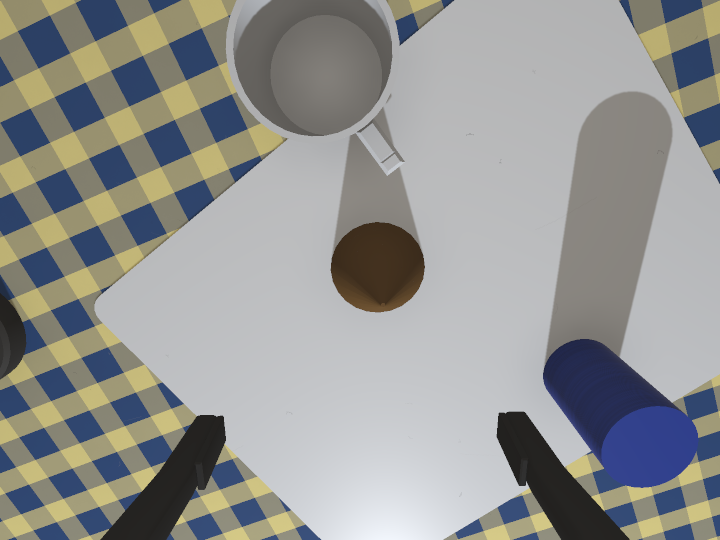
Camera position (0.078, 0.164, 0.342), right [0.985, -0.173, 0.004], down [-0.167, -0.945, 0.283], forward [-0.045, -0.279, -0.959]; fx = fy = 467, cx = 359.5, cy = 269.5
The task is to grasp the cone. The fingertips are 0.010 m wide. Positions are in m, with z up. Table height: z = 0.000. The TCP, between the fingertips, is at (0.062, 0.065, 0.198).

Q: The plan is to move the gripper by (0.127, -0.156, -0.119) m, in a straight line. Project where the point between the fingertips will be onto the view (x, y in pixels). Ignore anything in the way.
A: (582, 487)

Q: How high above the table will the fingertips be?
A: 0.079 m

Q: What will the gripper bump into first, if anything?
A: The cylinder
